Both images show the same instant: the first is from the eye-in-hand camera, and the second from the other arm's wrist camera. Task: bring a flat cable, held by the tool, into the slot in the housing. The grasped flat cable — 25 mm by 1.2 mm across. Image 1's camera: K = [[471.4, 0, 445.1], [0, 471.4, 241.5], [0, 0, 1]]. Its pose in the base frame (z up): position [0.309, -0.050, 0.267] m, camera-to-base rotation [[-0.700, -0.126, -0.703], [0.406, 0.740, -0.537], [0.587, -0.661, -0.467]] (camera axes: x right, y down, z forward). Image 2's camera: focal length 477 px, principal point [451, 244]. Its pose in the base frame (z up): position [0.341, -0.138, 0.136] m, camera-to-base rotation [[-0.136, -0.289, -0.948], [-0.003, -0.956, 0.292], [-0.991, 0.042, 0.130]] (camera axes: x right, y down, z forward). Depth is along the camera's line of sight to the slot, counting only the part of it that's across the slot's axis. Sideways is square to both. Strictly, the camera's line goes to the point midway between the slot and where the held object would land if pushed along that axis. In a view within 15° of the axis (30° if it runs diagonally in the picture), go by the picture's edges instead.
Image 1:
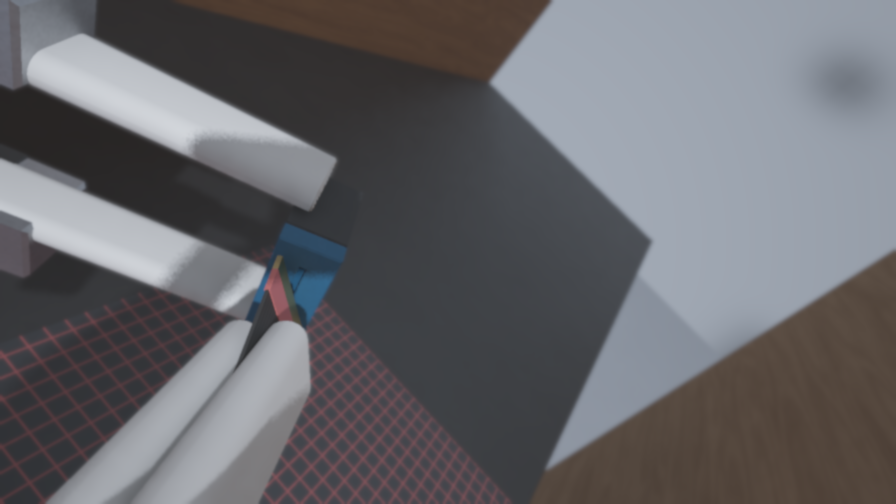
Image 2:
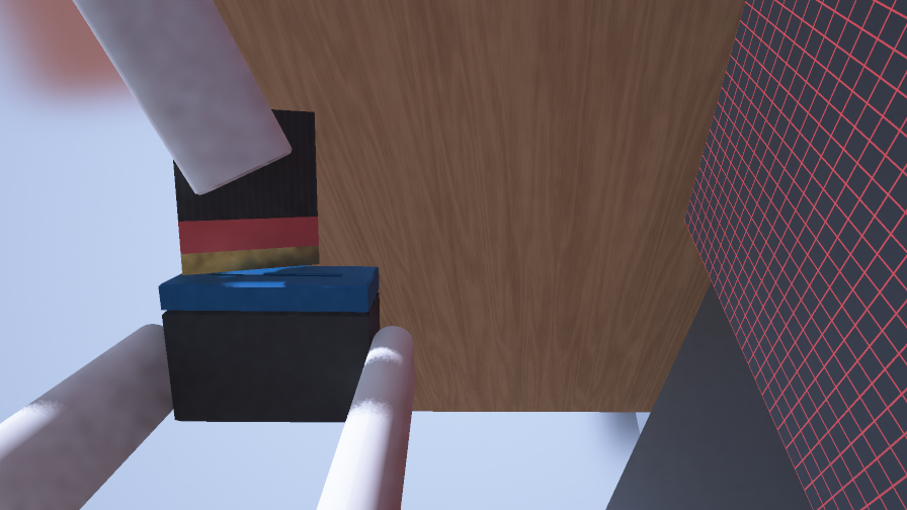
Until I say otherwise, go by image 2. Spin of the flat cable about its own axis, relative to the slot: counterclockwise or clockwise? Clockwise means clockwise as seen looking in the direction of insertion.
counterclockwise
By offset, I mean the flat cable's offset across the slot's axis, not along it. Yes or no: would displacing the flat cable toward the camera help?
Yes
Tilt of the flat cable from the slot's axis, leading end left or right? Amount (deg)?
left, 1°
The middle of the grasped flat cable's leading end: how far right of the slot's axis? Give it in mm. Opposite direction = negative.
-4.0
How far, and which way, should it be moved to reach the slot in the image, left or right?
4.0 mm right
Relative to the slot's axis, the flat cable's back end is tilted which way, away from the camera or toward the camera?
away
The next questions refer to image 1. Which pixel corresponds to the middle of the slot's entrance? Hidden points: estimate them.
[286, 302]
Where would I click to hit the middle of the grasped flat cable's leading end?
[290, 295]
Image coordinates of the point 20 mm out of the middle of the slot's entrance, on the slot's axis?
[258, 373]
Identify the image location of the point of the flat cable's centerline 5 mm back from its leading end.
[285, 311]
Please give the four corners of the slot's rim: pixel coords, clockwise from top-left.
[298, 267], [305, 270], [275, 332], [268, 330]
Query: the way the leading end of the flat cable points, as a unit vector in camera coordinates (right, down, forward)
[0.00, -0.66, 0.75]
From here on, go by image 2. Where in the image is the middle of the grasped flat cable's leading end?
[254, 268]
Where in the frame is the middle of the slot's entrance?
[276, 274]
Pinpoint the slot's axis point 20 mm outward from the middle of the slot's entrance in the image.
[269, 172]
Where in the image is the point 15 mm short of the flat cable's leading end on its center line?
[250, 192]
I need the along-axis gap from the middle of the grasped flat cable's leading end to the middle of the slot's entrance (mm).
1.1 mm
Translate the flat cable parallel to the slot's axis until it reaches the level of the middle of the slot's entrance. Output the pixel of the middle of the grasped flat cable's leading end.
[255, 274]
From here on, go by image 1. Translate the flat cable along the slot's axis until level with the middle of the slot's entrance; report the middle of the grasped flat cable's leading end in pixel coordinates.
[292, 291]
